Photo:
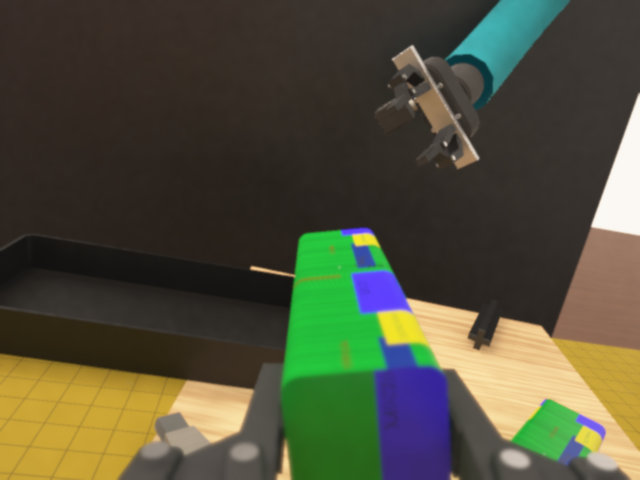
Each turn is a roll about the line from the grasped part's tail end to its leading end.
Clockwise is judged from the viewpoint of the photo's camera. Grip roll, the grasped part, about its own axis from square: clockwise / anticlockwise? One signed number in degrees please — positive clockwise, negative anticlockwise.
-7
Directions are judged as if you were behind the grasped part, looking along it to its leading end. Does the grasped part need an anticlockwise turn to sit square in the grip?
no
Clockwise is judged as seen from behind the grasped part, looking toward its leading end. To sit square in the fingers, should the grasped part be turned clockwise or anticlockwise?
clockwise
